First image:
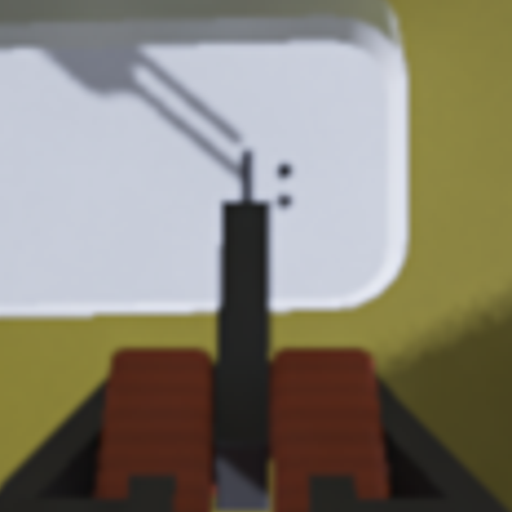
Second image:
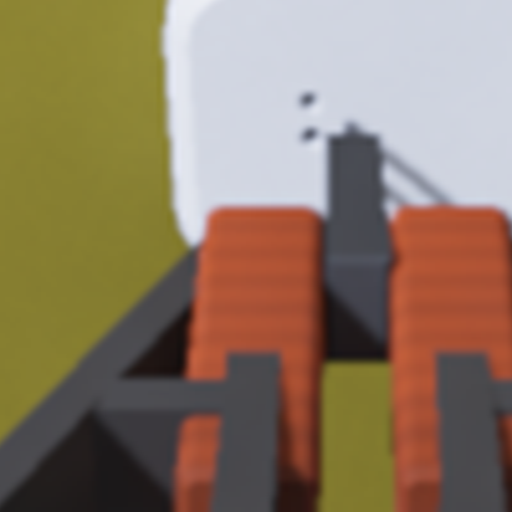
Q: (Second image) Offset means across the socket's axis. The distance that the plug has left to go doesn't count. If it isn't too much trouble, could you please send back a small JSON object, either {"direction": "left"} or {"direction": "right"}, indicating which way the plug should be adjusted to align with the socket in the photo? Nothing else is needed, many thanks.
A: {"direction": "left"}

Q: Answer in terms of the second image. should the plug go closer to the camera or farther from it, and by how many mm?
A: closer to the camera, 1.6 mm

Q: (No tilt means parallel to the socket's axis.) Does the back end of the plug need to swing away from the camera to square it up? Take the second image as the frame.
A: Yes

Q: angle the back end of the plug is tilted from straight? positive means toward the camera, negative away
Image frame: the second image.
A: +11°

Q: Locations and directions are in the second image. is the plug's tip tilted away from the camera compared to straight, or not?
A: yes
